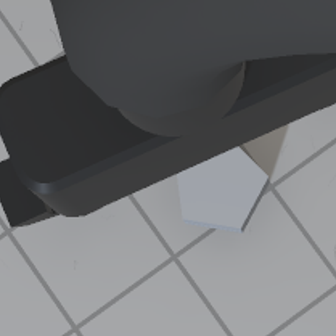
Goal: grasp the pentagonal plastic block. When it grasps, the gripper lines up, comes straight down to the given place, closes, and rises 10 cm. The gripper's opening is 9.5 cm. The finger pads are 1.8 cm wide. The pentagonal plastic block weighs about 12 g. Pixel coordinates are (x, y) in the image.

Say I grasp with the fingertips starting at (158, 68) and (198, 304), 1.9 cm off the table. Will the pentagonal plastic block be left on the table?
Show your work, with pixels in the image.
Way in: clear.
Between the pads: nothing. They close 0.5 cm short of it.
Answer: Yes.
